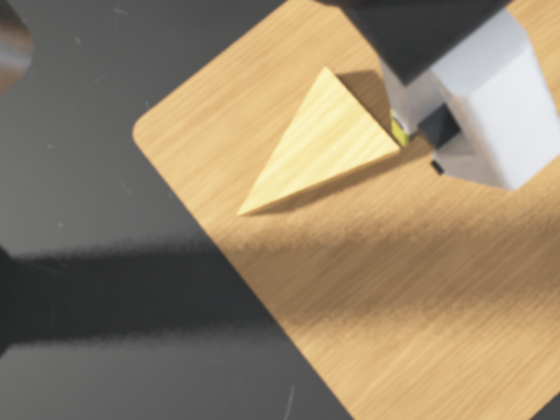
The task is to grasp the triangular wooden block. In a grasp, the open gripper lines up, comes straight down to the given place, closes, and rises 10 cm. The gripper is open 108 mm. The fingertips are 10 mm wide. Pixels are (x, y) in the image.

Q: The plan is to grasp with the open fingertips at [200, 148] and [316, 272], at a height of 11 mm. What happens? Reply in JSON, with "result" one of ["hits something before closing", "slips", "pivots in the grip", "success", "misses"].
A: {"result": "success"}
